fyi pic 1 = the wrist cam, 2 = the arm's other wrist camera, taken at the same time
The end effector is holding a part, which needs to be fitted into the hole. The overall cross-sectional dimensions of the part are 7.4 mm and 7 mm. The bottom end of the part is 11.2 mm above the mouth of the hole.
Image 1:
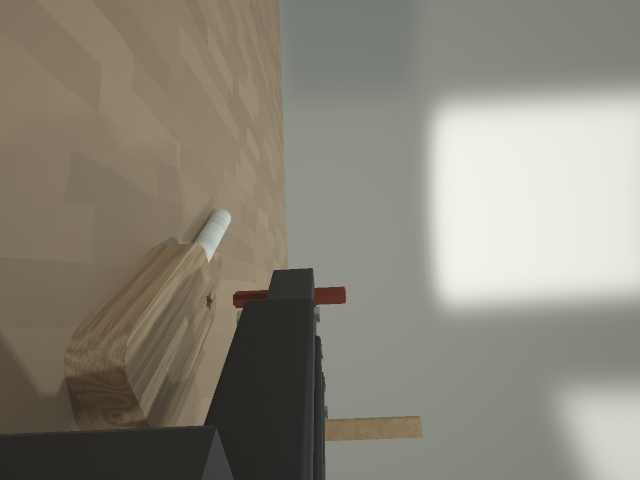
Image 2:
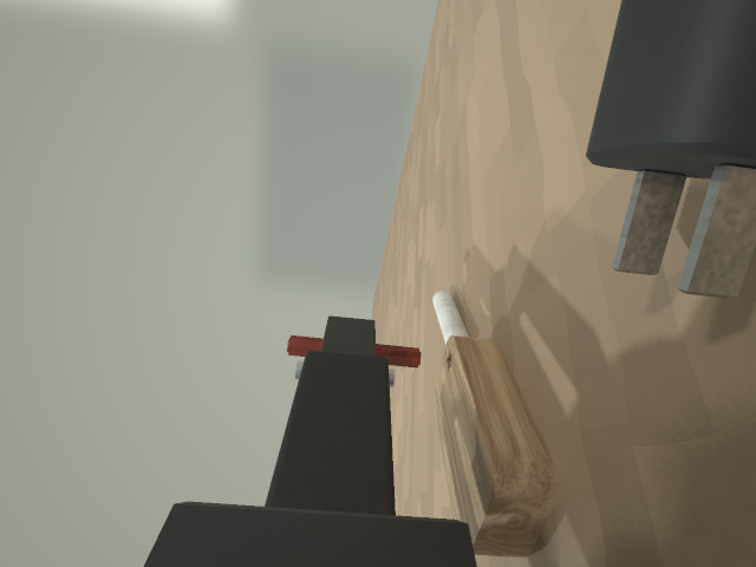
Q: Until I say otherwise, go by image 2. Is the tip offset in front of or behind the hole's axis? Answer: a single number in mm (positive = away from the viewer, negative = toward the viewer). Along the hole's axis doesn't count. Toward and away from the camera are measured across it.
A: 0.0
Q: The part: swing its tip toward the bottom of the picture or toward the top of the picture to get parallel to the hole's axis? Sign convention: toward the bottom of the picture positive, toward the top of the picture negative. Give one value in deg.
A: 0
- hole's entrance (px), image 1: [209, 301]
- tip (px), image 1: [234, 299]
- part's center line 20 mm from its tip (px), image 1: [279, 297]
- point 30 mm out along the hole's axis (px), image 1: [277, 297]
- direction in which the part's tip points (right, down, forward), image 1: [-1.00, 0.05, 0.02]
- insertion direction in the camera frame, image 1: [-1.00, 0.05, 0.02]
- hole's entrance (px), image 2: [449, 360]
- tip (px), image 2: [419, 358]
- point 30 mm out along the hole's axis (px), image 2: [369, 353]
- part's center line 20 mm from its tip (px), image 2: [366, 352]
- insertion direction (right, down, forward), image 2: [0.99, 0.10, 0.06]
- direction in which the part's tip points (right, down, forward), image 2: [0.99, 0.11, 0.06]
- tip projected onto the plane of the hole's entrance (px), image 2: [449, 361]
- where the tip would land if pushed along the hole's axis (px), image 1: [209, 301]
